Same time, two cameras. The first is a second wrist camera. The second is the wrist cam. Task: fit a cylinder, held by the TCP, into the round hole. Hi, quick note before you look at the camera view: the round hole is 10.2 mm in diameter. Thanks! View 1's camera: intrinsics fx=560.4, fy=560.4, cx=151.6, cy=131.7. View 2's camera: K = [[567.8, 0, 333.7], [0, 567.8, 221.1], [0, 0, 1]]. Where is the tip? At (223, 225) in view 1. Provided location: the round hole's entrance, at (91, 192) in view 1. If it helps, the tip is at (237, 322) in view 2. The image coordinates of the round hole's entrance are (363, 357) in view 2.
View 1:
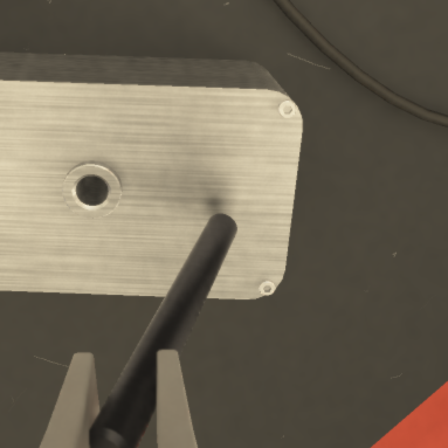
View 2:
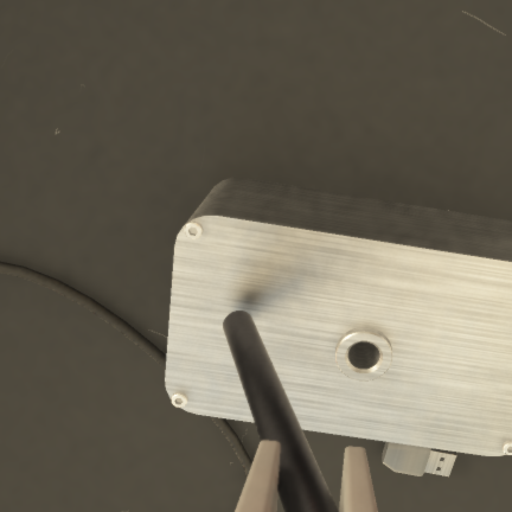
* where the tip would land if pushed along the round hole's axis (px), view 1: (222, 219)
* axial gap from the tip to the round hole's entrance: 3.5 mm
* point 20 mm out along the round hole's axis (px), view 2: (366, 396)
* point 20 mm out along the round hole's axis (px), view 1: (83, 223)

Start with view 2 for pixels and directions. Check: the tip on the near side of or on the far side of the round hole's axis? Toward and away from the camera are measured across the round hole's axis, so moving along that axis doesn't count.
near side

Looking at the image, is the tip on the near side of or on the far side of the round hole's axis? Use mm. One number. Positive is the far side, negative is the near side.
-8.9

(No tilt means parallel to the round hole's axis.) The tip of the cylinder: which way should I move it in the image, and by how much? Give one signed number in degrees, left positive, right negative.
-20.3°
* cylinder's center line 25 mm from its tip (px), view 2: (254, 366)
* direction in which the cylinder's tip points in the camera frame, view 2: [-0.33, -0.31, 0.89]
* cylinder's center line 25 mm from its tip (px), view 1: (199, 270)
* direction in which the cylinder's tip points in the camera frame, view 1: [0.36, -0.35, 0.87]

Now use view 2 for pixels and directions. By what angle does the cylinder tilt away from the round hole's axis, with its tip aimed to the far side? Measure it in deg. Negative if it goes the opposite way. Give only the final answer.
3.3

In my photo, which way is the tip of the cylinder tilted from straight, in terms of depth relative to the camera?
Away from the camera
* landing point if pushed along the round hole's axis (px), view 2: (239, 316)
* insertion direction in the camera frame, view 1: [0.02, -0.32, 0.95]

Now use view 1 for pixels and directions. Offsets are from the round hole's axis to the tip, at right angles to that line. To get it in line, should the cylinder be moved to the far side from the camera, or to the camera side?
To the camera side, 8.6 mm.

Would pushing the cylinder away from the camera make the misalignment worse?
Yes
